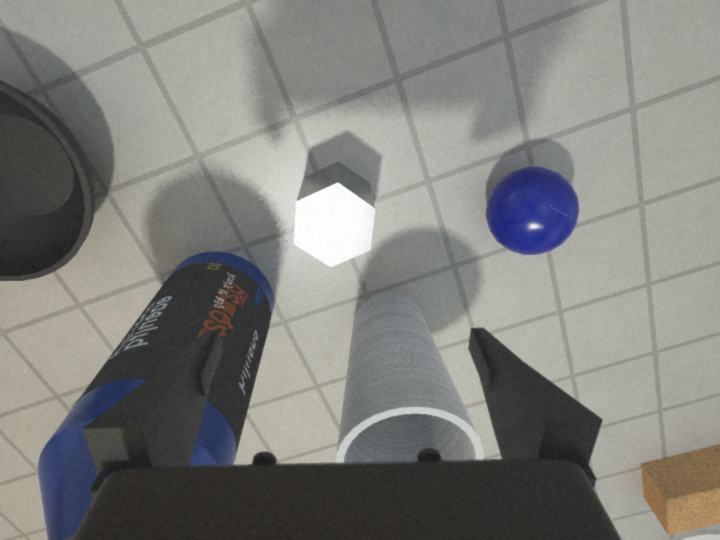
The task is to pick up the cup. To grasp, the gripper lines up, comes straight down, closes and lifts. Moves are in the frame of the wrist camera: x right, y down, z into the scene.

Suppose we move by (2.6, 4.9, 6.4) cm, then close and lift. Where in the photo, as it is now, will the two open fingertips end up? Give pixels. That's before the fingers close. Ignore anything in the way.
(316, 425) and (491, 422)

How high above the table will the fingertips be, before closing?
8.5 cm

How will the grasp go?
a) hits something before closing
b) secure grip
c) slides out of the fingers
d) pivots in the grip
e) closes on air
b

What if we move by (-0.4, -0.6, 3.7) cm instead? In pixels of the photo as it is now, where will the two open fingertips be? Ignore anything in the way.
(238, 312) and (439, 310)

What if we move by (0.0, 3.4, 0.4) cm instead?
(224, 438) and (466, 433)

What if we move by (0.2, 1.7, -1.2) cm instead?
(216, 403) and (485, 398)

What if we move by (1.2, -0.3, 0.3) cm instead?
(258, 329) and (500, 326)

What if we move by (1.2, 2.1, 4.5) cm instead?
(281, 373) and (473, 370)

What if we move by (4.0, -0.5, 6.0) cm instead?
(346, 311) and (524, 309)

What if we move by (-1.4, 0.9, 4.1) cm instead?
(216, 347) and (412, 345)

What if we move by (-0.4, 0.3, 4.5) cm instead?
(242, 331) and (435, 329)
